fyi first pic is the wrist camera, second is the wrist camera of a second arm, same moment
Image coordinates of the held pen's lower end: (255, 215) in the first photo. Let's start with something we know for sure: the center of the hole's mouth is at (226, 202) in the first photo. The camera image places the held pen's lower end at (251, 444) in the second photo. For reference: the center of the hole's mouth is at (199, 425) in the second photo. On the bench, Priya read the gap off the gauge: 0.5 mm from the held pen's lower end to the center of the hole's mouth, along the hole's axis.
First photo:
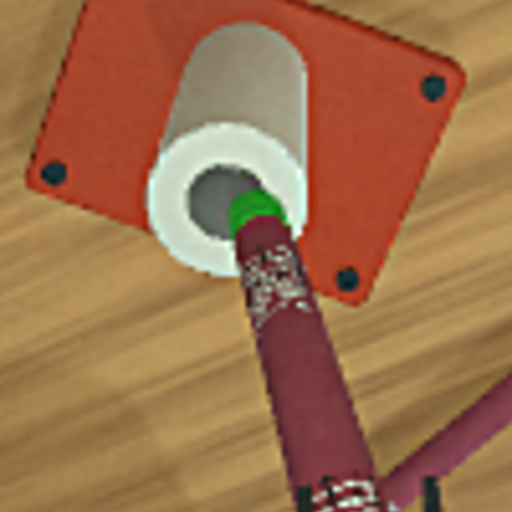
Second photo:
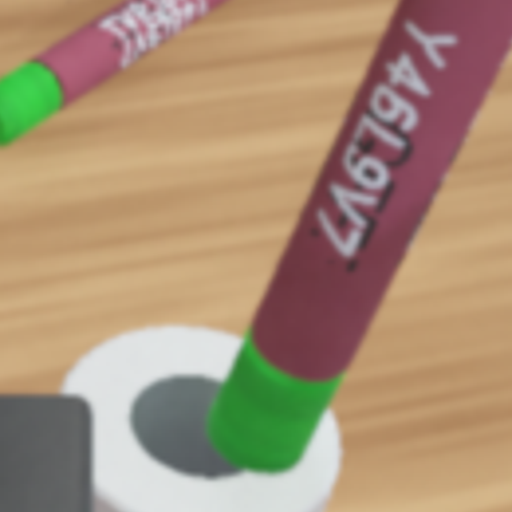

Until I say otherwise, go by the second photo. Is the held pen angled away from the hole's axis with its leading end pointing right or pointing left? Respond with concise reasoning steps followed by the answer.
Leading end at (251, 444)
30 mm back along its center line: (386, 166)
If it were straight, that would be at (334, 158)
The difference has a component of 52.0 px right
At about 14.15 px/mm, that's 52.0 / 14.15 = 3.7 mm
Its tail end leans asin(3.7 / 30) = 7° that way, so its leading end points left
Answer: left

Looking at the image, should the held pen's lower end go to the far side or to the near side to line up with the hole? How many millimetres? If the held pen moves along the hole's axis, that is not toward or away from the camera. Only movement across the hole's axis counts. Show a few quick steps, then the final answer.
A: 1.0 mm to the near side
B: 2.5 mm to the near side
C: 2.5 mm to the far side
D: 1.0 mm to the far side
The second photo: leading end at (251, 444), hole at (199, 425)
The first photo: leading end at (255, 215), hole at (226, 202)
Let g be the gap along the axis, d the offset away from the second photo's camera, and s the offset to the right in the second photo
s ≈ 4.4 mm
In the second photo it looks -0.4 mm out along the axis: 0.7 g + 0.71 d - 0.01 s = -0.4
In the first photo it looks 1.2 mm out along the axis: 0.33 g - 0.94 d + 0.03 s = 1.2
Solving: g = 0.5 mm, d = -1.0 mm
Answer: D

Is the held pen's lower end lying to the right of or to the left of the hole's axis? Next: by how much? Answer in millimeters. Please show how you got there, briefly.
Leading end at (251, 444), hole at (199, 425)
Gap along the axis ≈ 0.5 mm
Pushed straight in, it lands at (250, 448)
Its miss has a component of 54.7 px right
Scale that way ≈ 12.53 px/mm
Offset = 54.7 / 12.53 = 4.4 mm
Answer: 4.4 mm right

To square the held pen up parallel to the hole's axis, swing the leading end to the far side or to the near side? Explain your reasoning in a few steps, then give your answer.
If it were straight, the held pen would be seen about 44° from end-on
It's seen about 47° from end-on
Its tail end leans 47 - 44 = 3° to the far side, so its leading end points to the near side
Answer: far side
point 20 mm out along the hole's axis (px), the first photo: (218, 252)
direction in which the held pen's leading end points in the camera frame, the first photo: [-0.12, -0.48, 0.87]
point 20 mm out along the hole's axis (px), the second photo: (248, 242)
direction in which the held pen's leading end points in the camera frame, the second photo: [-0.28, 0.68, 0.68]
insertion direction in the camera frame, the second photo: [-0.15, 0.69, 0.71]
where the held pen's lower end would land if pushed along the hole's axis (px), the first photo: (255, 214)
